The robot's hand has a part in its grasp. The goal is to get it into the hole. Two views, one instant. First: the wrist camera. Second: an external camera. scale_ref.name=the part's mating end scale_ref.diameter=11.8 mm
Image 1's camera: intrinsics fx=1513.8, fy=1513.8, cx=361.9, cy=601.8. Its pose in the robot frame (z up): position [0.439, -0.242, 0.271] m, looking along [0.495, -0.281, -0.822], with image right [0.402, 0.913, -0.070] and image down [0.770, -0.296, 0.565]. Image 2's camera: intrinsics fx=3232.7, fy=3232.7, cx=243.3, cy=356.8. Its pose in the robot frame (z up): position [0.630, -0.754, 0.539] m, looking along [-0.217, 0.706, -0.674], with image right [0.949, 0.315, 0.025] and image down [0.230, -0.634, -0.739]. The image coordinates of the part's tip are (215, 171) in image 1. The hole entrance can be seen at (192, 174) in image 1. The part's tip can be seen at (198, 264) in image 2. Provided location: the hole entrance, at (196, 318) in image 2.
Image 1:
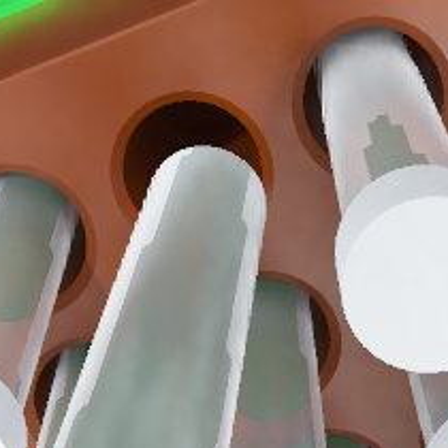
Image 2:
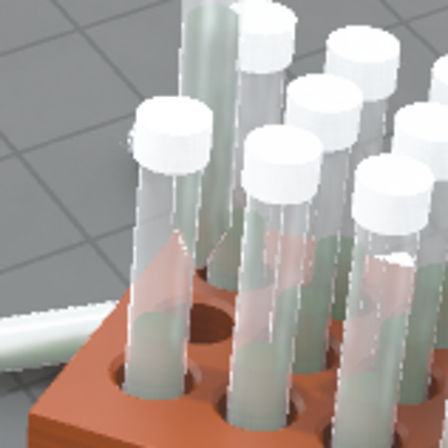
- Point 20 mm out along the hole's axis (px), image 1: (187, 231)
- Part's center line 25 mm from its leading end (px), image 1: (193, 257)
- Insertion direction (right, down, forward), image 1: [-0.07, -0.52, 0.85]
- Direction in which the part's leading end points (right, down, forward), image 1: [0.00, -0.55, 0.84]
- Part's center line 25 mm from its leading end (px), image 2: (204, 162)
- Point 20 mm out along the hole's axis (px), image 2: (204, 235)
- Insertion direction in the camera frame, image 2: [-0.08, 0.82, 0.56]
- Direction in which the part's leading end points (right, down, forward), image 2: [-0.06, 0.78, 0.62]
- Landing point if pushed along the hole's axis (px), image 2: (195, 307)
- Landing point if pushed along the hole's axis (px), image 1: (217, 145)

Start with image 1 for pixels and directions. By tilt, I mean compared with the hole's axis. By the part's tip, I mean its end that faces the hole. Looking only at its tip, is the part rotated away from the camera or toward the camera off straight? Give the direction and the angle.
Toward the camera, 2°

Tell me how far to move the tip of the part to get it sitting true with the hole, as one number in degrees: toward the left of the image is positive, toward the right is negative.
4°

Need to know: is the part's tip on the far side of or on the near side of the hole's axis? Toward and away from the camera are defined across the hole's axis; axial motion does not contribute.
Near side

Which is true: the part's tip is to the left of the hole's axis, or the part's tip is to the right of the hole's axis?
Right

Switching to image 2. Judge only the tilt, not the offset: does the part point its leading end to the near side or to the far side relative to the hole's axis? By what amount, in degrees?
4° to the far side

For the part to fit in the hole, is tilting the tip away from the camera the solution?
No

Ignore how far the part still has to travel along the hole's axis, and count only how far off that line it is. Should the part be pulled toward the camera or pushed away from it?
pulled
